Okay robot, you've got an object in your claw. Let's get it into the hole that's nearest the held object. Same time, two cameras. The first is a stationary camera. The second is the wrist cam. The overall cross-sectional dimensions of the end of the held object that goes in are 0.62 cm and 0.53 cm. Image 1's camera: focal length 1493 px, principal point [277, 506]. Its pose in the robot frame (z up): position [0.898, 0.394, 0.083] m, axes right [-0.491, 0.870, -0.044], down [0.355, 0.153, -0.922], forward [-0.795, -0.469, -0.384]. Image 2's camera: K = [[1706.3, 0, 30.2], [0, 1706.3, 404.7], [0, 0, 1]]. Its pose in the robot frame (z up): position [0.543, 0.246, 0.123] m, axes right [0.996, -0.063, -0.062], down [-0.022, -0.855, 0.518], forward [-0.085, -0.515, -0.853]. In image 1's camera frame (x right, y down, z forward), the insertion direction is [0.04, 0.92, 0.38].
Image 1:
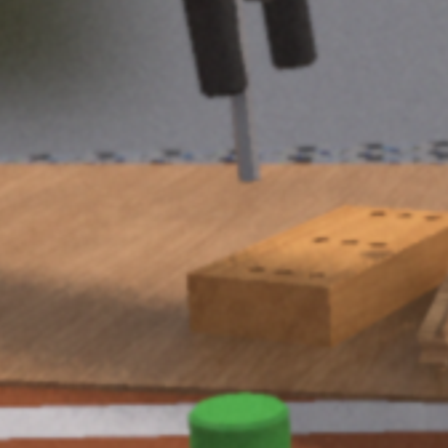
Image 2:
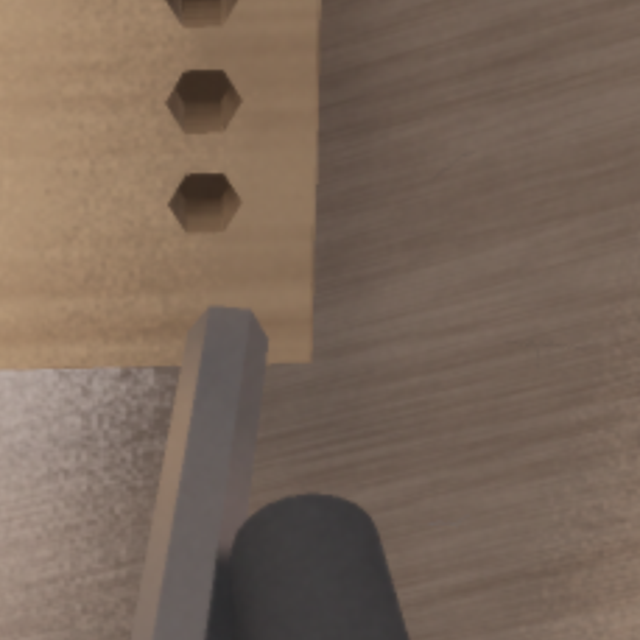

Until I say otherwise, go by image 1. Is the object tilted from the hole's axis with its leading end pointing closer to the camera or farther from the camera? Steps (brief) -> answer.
If it were straight, the object would be seen about 80° from end-on
It's seen about 90° from end-on
Its rear end leans 90 - 80 = 10° farther from the camera, so its leading end points closer to the camera
So: Closer

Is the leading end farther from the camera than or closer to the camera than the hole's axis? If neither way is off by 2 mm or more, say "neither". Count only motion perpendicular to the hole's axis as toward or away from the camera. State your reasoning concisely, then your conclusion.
Image 1: leading end at [249, 182], hole at [255, 269]
Image 2: leading end at [228, 332], hole at [204, 203]
Let g be the gap along the axis, d the offset away from image 1's camera, and s the offset to the right in image 1
s ≈ -0.3 mm
In image 1 it looks 23.5 mm out along the axis: 0.97 g + 0.23 d = 23.5
In image 2 it looks 1.2 mm across the axis (right is positive): -0.88 d - 0.48 s = 1.2
Solving: g = 24.5 mm, d = -1.2 mm
So: neither

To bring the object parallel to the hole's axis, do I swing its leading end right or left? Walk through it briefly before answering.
Leading end at [249, 182]
20 mm back along its center line: [242, 106]
If it were straight, that would be at [246, 107]
The difference has a component of 3.8 px left
At about 3.73 px/mm, that's 3.8 / 3.73 = 1.0 mm
Its rear end leans asin(1.0 / 20) = 3° that way, so its leading end points right
So: Left

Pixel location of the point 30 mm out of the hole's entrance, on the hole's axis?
[249, 161]

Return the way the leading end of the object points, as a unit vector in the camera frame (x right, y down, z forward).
[0.10, 0.97, 0.21]

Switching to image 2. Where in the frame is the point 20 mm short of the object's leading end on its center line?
[201, 510]

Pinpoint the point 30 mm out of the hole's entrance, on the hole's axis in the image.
[215, 374]

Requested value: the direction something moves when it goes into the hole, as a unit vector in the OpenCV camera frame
[0.06, -0.52, 0.85]

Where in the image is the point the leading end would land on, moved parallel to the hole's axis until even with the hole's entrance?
[218, 198]

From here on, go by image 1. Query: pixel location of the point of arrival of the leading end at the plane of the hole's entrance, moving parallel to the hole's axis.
[254, 270]
